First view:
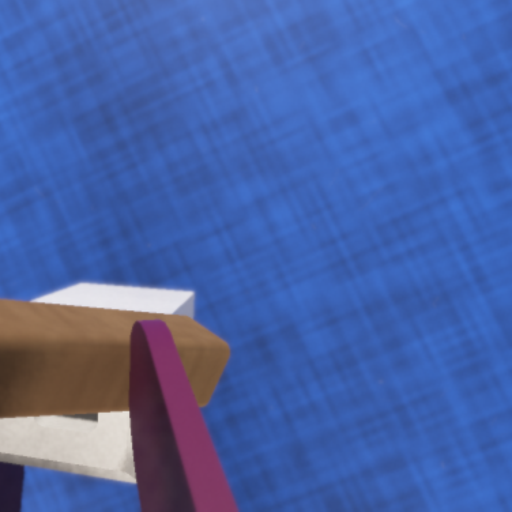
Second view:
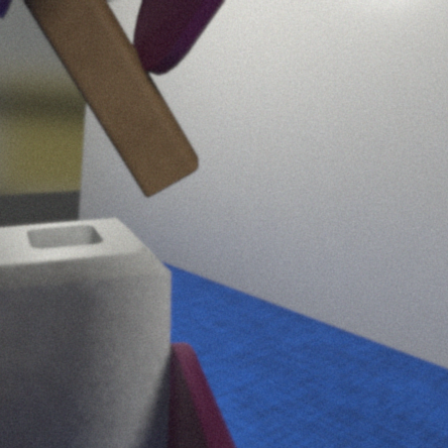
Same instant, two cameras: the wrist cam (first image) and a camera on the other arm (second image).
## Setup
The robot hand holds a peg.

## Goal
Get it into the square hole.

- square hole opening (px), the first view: (66, 395)
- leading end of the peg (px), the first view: (193, 360)
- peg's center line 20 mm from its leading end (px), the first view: (85, 357)
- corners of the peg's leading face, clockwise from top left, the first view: (182, 311), (235, 347), (205, 411), (155, 371)
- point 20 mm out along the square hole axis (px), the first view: (16, 438)
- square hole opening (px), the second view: (63, 236)
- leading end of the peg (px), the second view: (172, 177)
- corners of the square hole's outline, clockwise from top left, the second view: (25, 229), (91, 224), (106, 243), (31, 250)
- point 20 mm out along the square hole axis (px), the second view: (56, 83)
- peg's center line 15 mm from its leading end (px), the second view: (121, 92)
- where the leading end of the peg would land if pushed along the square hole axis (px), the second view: (172, 211)
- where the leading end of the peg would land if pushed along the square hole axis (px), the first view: (198, 352)
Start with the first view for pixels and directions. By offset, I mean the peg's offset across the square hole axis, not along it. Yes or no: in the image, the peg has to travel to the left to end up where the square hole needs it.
Yes
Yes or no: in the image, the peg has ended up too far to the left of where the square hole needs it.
No
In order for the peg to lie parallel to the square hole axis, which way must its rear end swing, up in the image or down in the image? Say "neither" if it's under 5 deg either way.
down
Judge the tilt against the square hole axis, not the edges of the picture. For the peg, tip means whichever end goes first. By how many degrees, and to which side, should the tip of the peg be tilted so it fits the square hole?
29° to the left
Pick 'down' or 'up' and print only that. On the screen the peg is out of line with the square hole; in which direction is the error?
up
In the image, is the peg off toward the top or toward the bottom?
Top
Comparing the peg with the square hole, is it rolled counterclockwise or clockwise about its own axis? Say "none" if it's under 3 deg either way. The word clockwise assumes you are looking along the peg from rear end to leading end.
clockwise
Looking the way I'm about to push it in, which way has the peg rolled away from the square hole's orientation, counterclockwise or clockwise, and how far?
Clockwise, 23°.
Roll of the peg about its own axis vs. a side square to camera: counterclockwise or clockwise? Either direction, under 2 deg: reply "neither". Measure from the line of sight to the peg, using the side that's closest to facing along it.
clockwise
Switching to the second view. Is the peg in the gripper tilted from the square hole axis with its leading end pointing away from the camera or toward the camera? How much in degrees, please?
0 deg
